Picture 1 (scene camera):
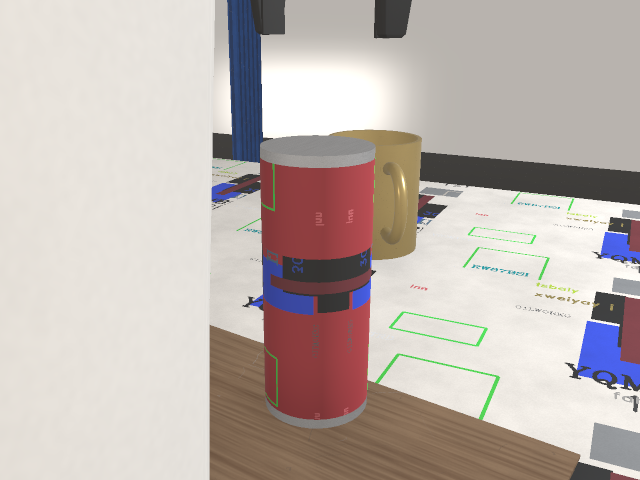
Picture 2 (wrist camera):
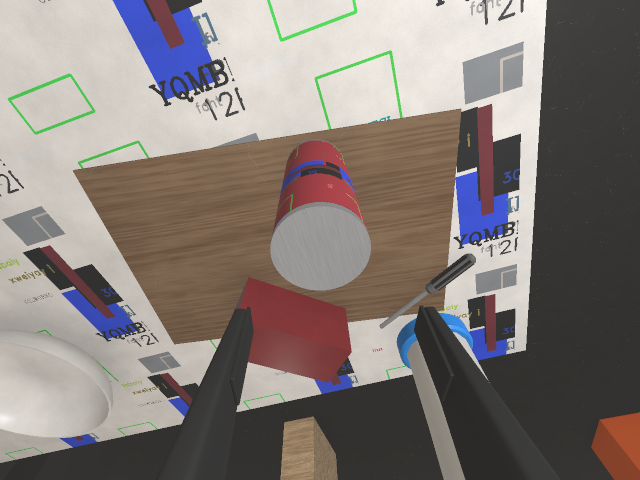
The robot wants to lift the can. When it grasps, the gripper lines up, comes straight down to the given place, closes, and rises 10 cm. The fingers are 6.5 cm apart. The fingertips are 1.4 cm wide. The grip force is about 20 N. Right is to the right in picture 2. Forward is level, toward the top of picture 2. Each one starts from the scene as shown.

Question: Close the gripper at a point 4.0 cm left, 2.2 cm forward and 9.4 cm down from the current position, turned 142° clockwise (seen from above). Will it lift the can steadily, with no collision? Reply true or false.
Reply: false

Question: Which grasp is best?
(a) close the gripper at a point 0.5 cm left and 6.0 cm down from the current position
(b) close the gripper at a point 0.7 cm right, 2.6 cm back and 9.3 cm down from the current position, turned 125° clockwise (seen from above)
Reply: (a)

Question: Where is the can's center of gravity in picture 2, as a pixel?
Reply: (317, 199)

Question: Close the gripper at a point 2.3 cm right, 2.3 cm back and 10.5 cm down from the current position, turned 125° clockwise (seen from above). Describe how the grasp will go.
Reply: It slips out as the fingers close.

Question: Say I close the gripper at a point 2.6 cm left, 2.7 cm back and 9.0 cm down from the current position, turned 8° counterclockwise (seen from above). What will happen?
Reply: A finger hits the can on the way in.

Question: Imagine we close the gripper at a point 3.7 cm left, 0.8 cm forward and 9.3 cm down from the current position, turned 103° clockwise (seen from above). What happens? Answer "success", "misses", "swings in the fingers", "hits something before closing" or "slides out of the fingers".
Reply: slides out of the fingers
